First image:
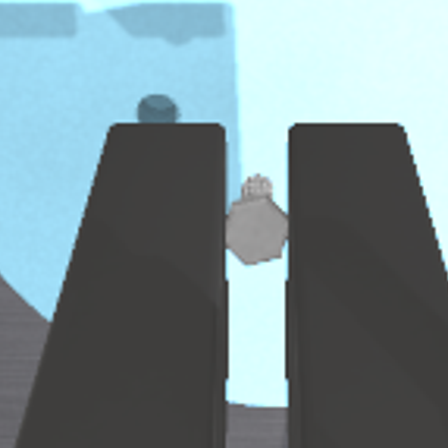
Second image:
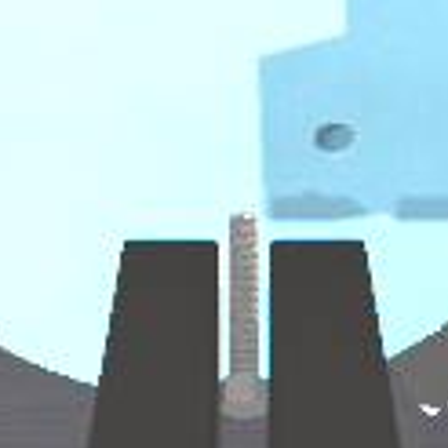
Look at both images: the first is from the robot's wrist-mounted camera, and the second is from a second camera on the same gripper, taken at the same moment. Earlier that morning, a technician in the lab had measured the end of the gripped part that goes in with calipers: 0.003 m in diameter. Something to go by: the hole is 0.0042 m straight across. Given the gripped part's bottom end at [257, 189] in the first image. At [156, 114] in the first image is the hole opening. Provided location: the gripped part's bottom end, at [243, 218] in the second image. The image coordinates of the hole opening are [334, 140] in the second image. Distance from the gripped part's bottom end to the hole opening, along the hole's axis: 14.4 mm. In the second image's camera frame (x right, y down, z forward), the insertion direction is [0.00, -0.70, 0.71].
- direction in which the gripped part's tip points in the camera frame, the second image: [-0.01, -0.89, 0.46]
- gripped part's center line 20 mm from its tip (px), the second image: [244, 394]
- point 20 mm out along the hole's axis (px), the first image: [140, 207]
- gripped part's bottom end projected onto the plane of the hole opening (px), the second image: [243, 132]
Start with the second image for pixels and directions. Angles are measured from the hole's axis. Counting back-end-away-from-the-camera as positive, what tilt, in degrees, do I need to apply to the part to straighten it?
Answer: -18 degrees
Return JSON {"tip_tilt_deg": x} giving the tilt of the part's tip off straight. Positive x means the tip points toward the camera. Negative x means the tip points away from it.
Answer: {"tip_tilt_deg": 18}
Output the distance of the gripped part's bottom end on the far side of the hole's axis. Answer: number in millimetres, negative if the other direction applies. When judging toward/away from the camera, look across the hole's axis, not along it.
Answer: -1.6
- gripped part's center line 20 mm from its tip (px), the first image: [256, 229]
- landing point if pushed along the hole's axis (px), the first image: [257, 125]
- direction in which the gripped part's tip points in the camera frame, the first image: [0.01, -0.07, 1.00]
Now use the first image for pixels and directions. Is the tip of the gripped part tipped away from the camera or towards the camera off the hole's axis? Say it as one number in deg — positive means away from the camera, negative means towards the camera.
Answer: 18
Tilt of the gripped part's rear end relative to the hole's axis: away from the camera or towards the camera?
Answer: towards
